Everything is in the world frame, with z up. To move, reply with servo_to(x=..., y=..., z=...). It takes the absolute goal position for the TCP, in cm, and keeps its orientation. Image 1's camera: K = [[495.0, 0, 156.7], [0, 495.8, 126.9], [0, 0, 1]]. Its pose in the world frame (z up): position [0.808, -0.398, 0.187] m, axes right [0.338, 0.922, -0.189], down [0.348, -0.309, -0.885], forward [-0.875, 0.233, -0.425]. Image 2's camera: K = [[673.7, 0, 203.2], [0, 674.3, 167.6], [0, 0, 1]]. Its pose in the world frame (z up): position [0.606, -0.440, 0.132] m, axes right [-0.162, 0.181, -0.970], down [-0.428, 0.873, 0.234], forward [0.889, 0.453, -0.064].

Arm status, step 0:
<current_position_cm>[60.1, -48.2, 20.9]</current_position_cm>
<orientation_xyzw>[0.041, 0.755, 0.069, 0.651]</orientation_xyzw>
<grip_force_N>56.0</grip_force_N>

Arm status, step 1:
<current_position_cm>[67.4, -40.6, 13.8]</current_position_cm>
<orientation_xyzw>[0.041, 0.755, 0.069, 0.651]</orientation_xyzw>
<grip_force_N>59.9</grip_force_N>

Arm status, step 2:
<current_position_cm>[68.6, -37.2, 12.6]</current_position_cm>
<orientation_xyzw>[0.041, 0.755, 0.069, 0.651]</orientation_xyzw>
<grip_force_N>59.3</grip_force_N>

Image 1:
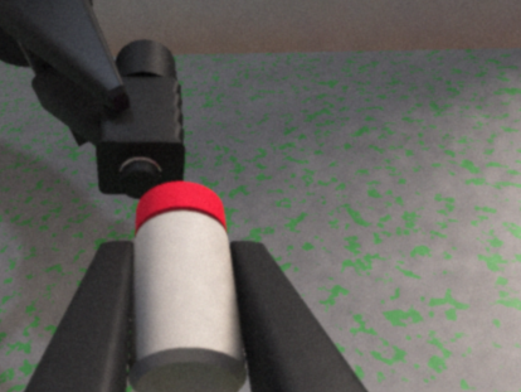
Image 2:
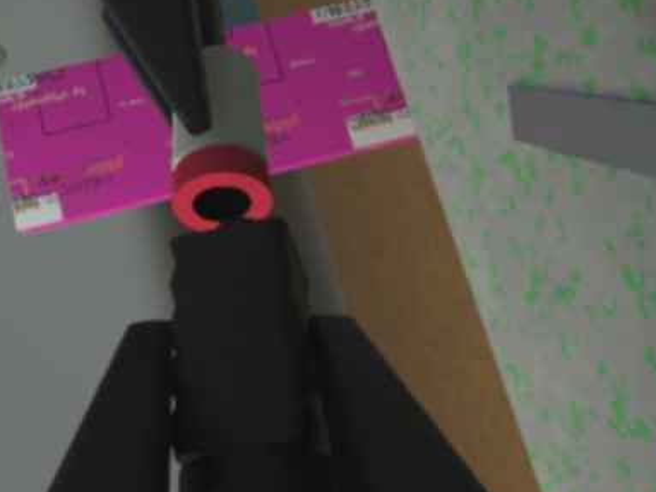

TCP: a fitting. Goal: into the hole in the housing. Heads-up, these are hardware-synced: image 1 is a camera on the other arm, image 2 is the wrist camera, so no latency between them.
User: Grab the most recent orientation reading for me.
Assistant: [0.041, 0.755, 0.069, 0.651]
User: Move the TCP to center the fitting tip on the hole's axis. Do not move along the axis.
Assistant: servo_to(x=69.1, y=-36.3, z=12.9)
